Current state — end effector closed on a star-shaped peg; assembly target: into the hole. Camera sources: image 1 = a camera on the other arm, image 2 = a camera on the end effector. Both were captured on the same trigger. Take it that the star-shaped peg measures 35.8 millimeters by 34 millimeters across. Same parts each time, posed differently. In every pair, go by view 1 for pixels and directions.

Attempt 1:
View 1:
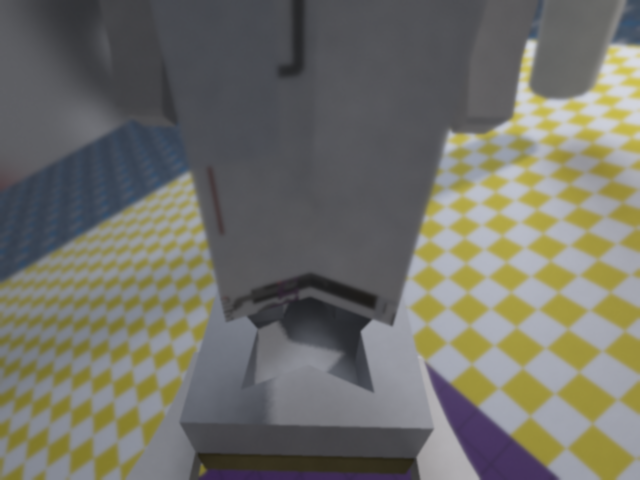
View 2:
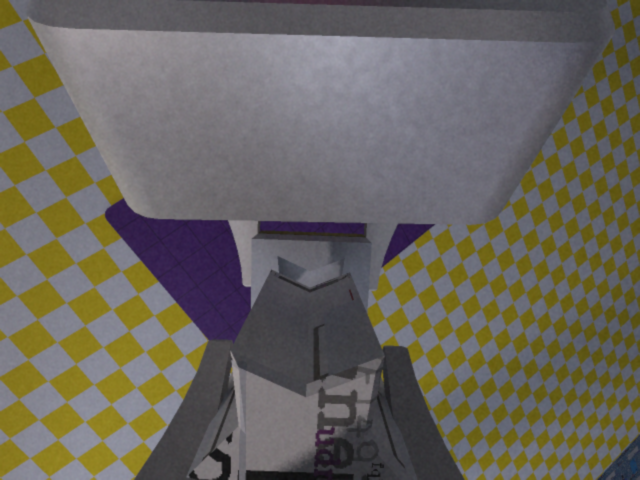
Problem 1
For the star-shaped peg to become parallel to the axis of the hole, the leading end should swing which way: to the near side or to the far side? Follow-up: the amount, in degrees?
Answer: 0°
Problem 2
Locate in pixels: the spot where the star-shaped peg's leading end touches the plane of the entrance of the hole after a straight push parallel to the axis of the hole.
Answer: x=309, y=316
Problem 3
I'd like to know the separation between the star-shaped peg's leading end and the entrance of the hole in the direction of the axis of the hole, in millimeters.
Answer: 17 mm

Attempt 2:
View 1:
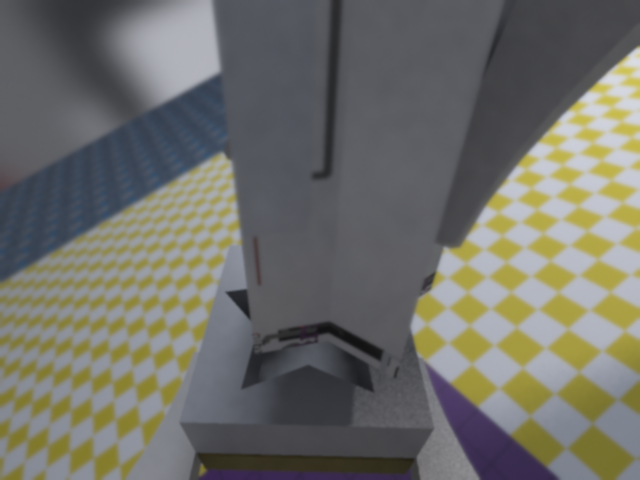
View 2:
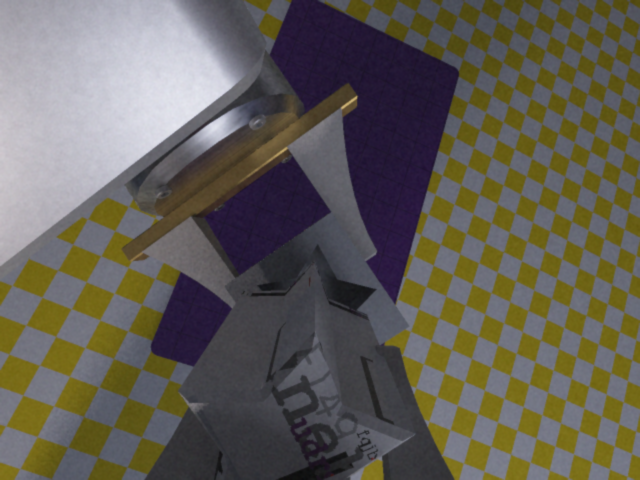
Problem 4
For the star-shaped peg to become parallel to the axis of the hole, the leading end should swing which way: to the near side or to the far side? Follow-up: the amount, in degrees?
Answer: far side, 5°
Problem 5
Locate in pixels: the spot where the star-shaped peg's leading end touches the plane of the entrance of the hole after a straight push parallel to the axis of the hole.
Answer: x=334, y=316
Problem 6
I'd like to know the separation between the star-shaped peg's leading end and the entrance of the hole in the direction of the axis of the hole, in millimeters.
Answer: 5 mm

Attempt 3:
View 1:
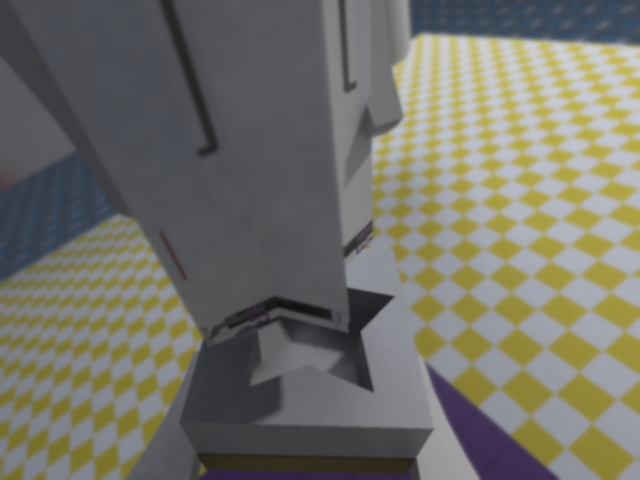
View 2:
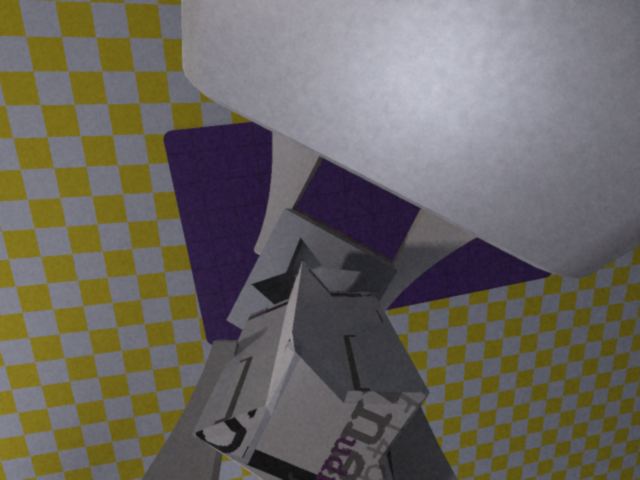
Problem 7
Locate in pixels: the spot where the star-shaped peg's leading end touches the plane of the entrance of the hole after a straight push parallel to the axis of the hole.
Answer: x=284, y=305
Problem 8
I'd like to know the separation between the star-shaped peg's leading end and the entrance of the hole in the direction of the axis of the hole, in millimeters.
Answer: 9 mm

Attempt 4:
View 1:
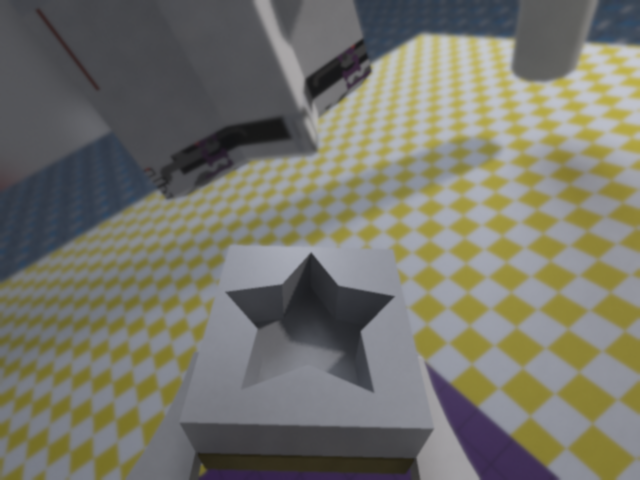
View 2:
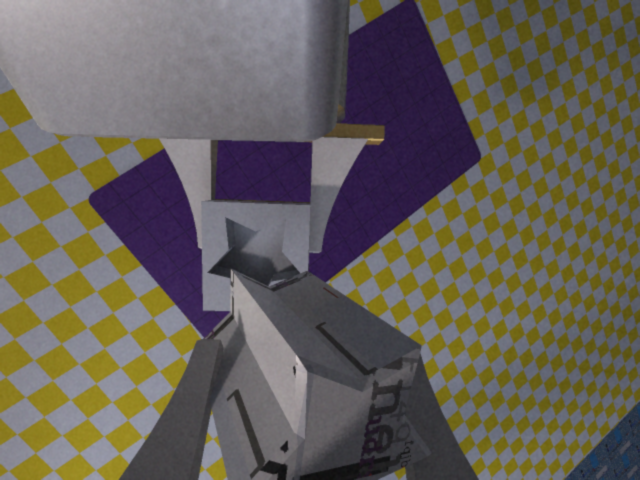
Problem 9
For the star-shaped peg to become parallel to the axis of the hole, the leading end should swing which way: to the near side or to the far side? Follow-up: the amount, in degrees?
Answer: far side, 3°
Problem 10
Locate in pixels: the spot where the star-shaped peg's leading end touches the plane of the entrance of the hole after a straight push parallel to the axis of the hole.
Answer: x=275, y=277
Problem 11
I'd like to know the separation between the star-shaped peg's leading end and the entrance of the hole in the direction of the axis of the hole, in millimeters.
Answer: 33 mm
